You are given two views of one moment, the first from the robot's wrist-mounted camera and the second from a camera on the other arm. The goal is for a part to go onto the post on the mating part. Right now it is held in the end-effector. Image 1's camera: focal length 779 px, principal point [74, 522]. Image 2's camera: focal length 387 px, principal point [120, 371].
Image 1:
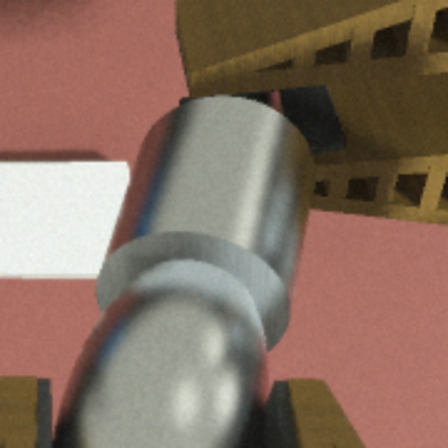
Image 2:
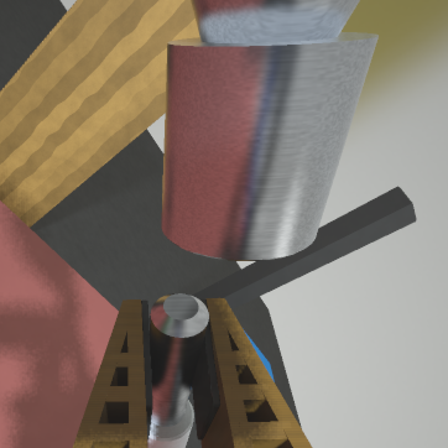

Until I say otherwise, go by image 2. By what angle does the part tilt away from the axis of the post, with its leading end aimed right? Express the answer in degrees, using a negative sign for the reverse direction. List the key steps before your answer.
Leading end at [235, 227]
20 mm back along its center line: [265, 49]
If it were straight, that would be at [279, 61]
The difference has a component of 15.6 px left
At about 9.67 px/mm, that's 15.6 / 9.67 = 1.6 mm
Its tail end leans asin(1.6 / 20) = 5° that way, so its leading end points right
Answer: 5
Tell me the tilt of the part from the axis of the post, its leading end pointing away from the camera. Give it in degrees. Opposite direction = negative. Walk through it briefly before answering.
If it were straight, the part would be seen about 54° from end-on
It's seen about 68° from end-on
Its tail end leans 68 - 54 = 14° away from the camera, so its leading end points towards the camera
Answer: -14
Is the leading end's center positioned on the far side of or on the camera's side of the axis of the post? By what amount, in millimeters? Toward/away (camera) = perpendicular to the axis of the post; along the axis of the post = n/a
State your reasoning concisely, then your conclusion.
Image 2: leading end at [235, 227], post at [180, 306]
Image 1: leading end at [223, 177], post at [254, 162]
Let g be the gap along the axis, d the offset away from image 2's camera, and s the offset to the right in image 2
s ≈ 5.6 mm
In image 2 it looks 12.3 mm out along the axis: 0.67 g + 0.74 d - 0.05 s = 12.3
In image 1 it looks 0.7 mm out along the axis: 0.62 g - 0.33 d - 0.71 s = 0.7
Solving: g = 11.2 mm, d = 6.9 mm
Answer: Far side, 6.9 mm
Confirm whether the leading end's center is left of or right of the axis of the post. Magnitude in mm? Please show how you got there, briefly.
Leading end at [235, 227], post at [180, 306]
Gap along the axis ≈ 11.2 mm
Pushed straight on, it lands at [220, 282]
Its miss has a component of 34.2 px right
Scale that way ≈ 6.07 px/mm
Offset = 34.2 / 6.07 = 5.6 mm
Answer: Right, 5.6 mm
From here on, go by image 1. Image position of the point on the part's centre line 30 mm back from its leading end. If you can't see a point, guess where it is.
[173, 372]
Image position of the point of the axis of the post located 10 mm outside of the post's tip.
[262, 213]
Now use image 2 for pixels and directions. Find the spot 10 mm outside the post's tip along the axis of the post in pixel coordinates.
[188, 258]
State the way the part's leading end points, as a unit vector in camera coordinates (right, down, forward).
[0.04, 0.73, 0.68]
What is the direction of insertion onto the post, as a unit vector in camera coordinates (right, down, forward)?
[0.03, 0.53, 0.85]
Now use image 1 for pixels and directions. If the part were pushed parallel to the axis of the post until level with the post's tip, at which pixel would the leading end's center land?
[216, 119]
